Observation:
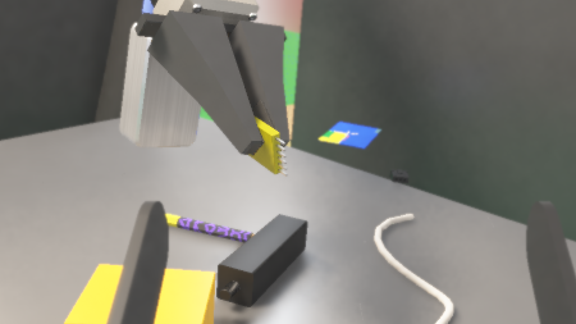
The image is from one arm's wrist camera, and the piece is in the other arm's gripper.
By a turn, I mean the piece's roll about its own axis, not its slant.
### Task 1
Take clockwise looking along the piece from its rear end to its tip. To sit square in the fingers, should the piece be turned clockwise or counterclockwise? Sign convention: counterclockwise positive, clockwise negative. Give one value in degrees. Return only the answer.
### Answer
21

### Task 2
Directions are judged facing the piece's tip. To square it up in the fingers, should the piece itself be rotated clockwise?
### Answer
yes
